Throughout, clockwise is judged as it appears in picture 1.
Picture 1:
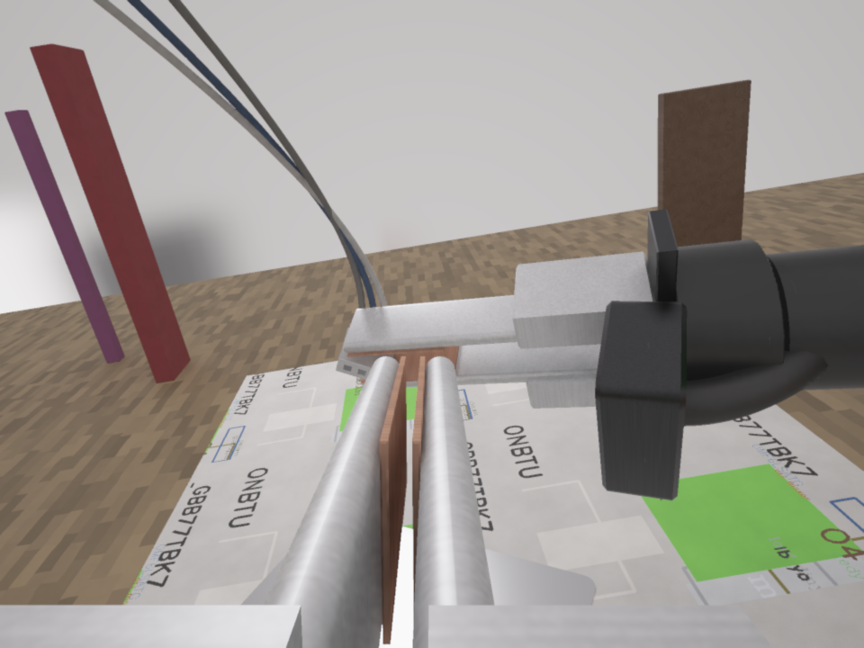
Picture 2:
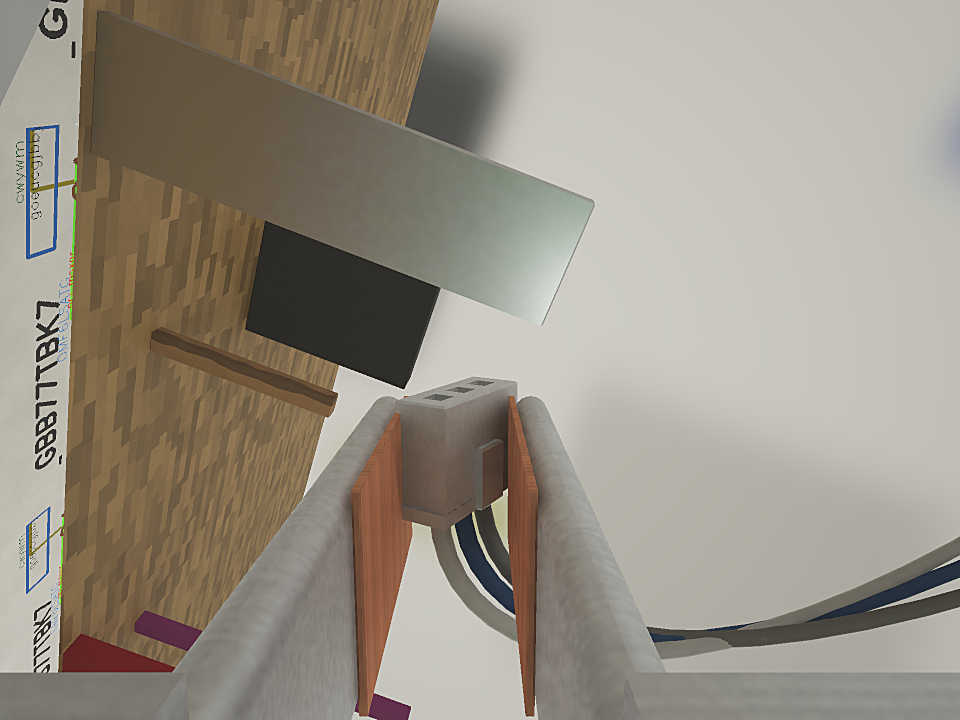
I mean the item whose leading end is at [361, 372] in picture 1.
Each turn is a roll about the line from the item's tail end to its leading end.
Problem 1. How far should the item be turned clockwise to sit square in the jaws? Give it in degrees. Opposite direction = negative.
-31
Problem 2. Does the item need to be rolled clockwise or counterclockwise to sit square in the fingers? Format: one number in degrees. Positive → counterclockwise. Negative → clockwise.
31
